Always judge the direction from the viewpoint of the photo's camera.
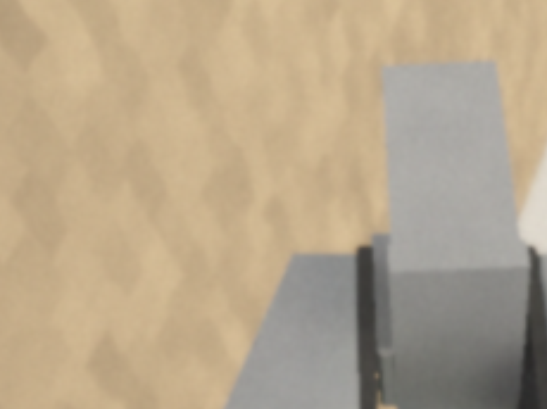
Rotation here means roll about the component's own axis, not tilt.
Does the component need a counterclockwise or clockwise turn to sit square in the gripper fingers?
Clockwise
